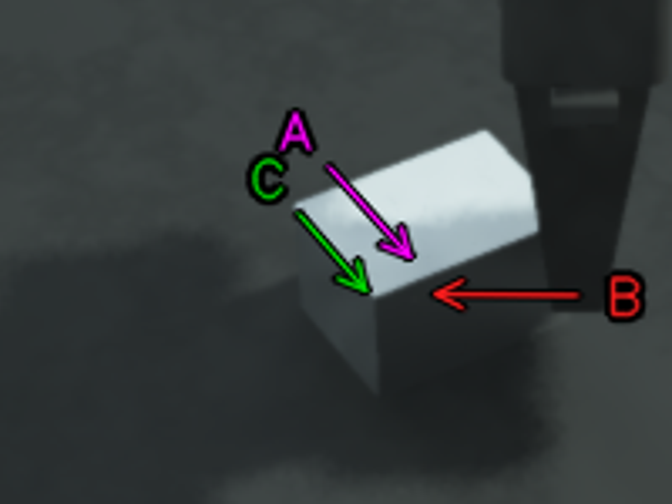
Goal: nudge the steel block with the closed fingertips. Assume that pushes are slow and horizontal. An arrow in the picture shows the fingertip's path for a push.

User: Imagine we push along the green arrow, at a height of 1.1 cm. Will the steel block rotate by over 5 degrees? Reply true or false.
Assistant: true
